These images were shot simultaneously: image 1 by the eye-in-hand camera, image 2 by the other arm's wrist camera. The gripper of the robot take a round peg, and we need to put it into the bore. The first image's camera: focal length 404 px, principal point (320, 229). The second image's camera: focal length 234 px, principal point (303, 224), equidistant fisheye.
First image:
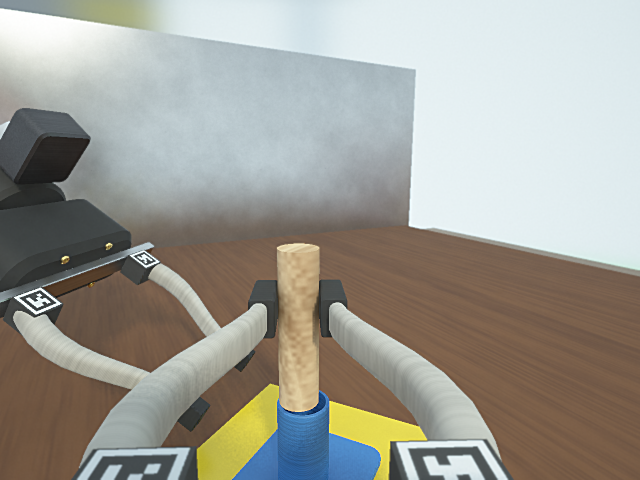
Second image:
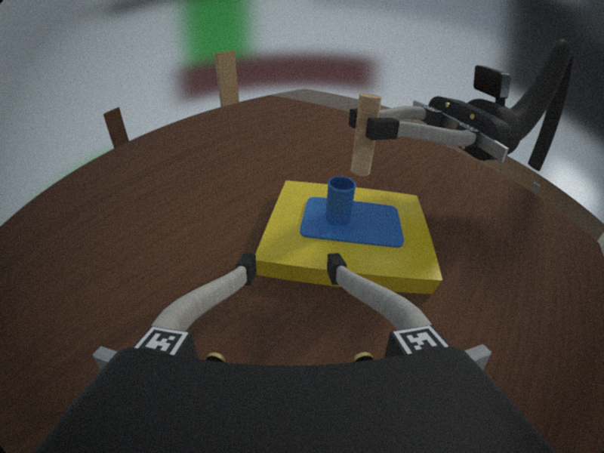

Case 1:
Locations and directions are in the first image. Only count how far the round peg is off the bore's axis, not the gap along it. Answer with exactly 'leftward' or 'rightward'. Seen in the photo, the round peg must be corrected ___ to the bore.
rightward
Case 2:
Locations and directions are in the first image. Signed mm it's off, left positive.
1.9 mm
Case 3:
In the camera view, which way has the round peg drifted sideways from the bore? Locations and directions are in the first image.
To the left
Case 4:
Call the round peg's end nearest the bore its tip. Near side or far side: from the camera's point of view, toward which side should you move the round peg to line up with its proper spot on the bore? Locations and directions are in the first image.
Far side
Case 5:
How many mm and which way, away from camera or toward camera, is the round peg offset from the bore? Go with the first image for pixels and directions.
15.3 mm toward the camera.
